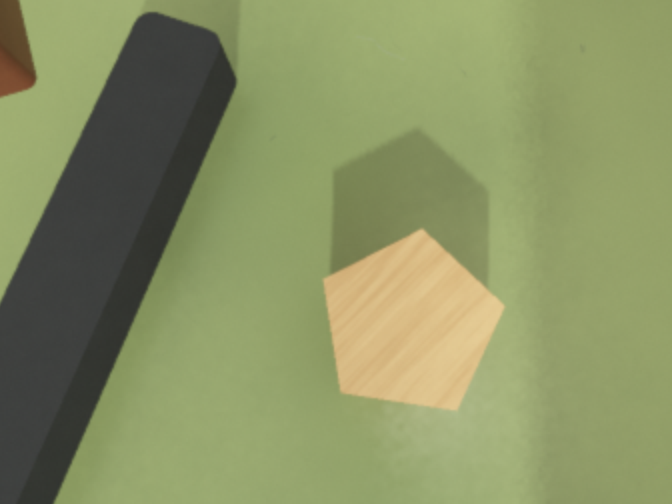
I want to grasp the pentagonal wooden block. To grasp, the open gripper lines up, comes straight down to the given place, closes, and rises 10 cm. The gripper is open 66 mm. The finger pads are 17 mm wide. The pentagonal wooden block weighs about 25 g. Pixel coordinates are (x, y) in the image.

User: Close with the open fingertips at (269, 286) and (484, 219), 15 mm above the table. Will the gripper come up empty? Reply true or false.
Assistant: false
